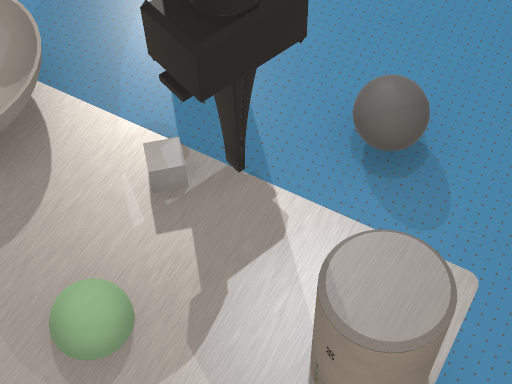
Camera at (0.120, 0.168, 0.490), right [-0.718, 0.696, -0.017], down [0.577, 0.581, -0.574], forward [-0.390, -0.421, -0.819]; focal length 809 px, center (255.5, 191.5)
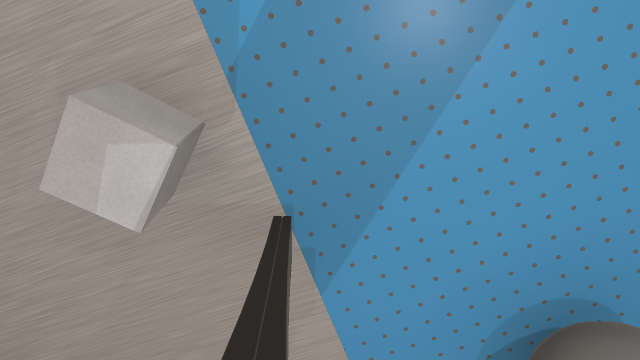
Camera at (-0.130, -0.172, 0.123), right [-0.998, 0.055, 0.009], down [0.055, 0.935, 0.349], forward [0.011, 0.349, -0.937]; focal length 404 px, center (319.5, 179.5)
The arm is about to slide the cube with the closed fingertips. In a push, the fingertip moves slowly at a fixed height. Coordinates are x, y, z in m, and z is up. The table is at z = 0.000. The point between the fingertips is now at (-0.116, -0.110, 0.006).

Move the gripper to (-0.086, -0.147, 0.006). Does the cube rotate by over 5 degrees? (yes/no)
yes
